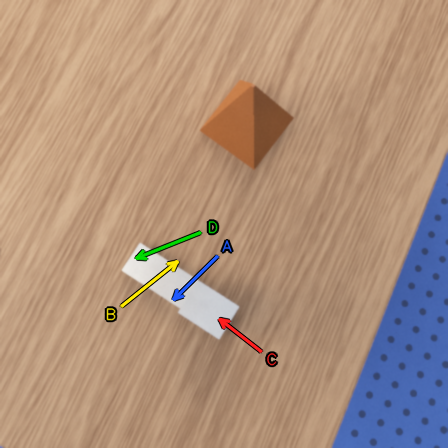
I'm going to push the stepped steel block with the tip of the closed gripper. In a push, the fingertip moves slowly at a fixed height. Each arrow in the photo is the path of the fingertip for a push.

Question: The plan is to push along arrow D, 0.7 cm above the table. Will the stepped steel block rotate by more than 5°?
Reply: Yes
